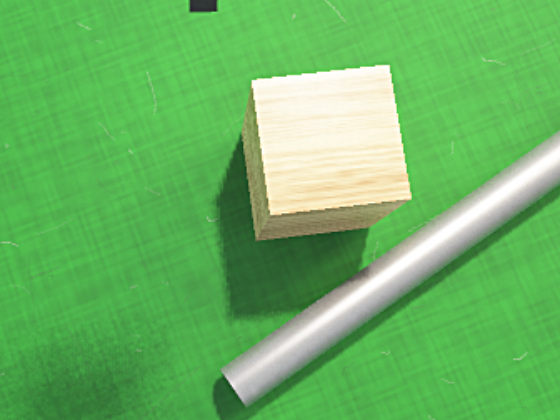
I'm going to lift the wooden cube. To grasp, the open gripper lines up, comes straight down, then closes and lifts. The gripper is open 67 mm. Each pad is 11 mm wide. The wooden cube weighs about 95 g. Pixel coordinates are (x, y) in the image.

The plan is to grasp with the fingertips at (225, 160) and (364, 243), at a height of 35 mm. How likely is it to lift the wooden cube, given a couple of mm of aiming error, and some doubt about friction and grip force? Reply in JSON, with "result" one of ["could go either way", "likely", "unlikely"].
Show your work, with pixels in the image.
Way in: clear.
The fingers overlap it by 19 mm from their tips.
They meet a corner or a slope.
That's too steep for friction to hold.
Answer: {"result": "unlikely"}
